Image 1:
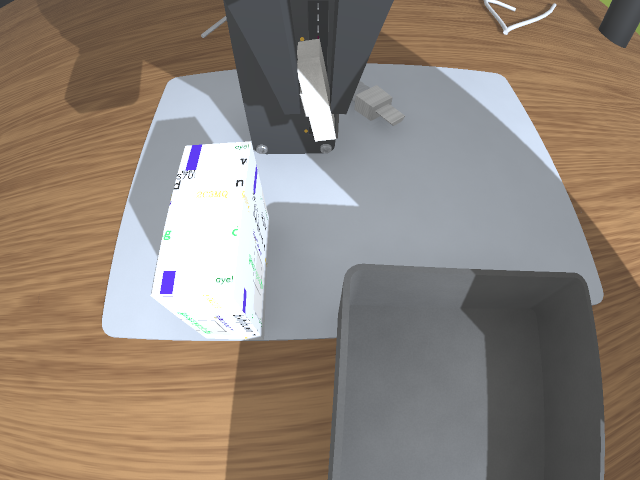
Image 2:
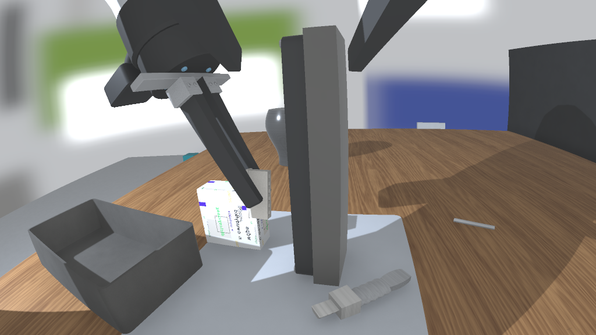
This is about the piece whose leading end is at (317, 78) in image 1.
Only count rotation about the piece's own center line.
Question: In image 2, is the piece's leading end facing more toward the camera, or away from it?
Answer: Toward

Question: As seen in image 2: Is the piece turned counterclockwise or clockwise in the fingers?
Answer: Clockwise

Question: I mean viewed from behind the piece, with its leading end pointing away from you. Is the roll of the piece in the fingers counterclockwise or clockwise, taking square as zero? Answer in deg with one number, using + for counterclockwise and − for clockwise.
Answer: 10
